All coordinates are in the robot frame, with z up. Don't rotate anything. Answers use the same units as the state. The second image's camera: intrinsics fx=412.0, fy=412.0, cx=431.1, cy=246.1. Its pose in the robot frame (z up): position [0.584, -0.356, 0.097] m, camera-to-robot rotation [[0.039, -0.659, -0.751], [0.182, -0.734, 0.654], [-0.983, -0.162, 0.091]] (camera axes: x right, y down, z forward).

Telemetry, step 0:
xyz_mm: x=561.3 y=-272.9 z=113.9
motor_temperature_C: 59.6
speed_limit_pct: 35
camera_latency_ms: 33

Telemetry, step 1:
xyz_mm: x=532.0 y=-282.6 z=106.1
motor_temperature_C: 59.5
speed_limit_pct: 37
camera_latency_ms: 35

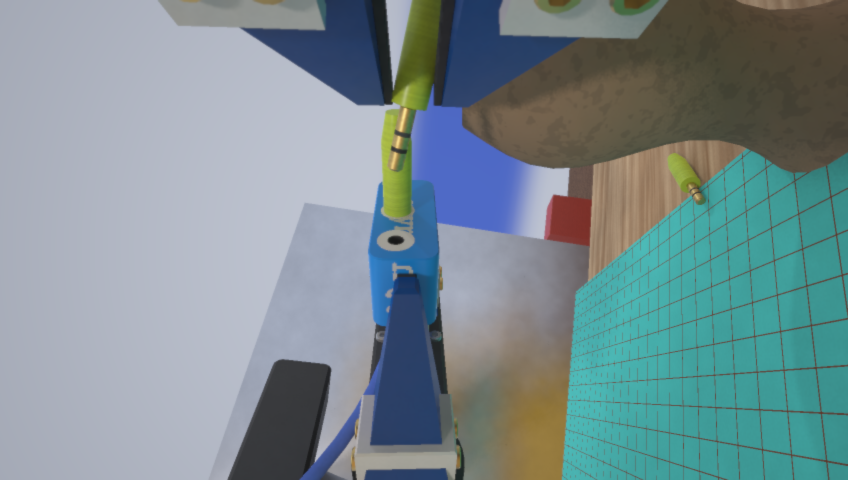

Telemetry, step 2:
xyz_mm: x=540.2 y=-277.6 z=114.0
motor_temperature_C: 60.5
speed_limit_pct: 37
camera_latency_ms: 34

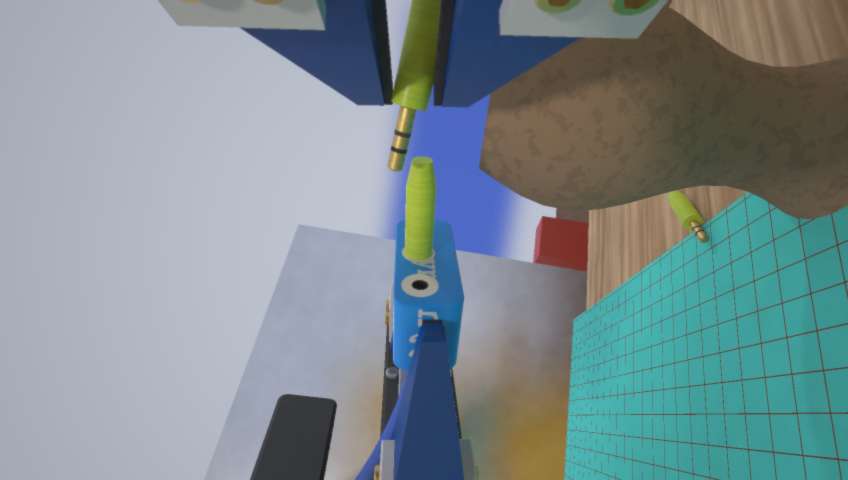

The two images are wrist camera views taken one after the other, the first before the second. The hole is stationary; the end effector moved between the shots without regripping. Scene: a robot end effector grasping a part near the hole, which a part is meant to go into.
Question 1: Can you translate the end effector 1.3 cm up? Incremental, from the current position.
x=0.0 y=0.0 z=13.0
